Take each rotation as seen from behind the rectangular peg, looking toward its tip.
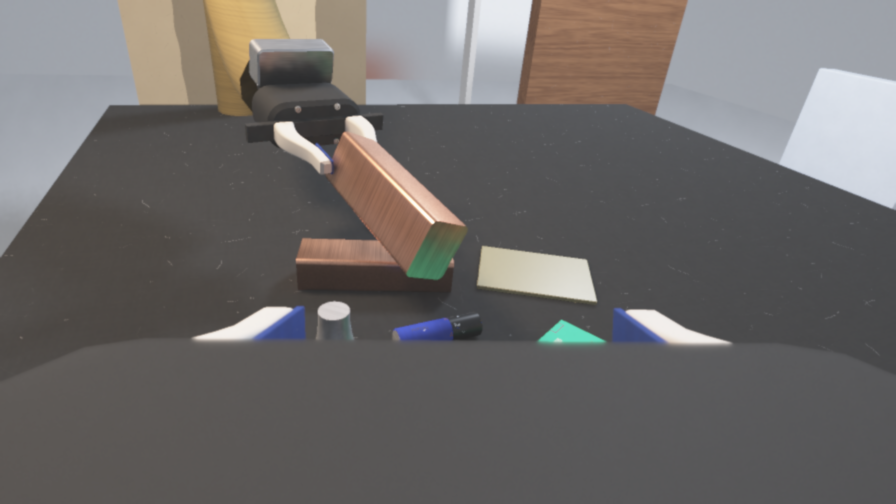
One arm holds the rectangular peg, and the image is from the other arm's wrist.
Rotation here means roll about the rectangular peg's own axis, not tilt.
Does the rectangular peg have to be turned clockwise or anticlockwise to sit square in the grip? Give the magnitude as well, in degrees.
22° clockwise
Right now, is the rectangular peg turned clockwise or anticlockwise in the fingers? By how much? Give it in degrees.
22° anticlockwise
